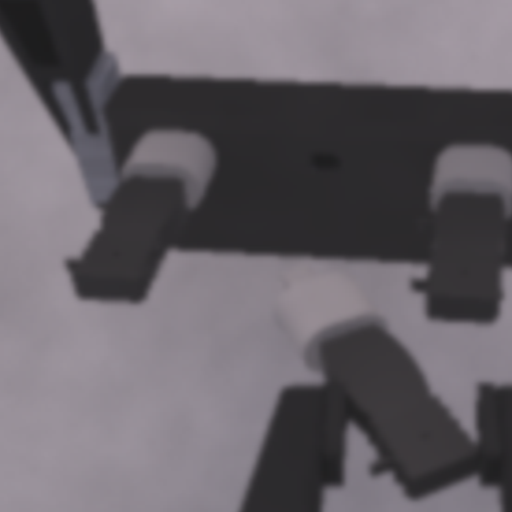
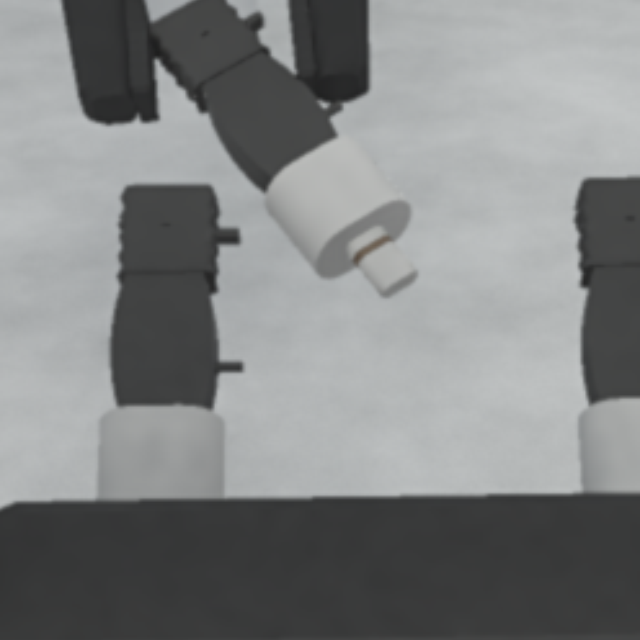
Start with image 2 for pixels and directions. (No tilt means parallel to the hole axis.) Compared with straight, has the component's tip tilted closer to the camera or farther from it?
Closer to the camera.
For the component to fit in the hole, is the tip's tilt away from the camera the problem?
No
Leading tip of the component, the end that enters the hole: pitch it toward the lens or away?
Away
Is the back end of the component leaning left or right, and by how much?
Left, 34°
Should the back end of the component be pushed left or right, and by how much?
Right, 34°
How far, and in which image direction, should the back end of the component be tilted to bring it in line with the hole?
34° to the right
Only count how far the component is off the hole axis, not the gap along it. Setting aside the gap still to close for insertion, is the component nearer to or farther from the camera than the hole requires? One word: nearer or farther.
farther
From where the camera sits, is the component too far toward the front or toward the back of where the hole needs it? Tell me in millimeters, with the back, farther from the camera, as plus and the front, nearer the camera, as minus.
+2.8 mm
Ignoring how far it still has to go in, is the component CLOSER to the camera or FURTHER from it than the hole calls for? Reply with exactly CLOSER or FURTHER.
FURTHER
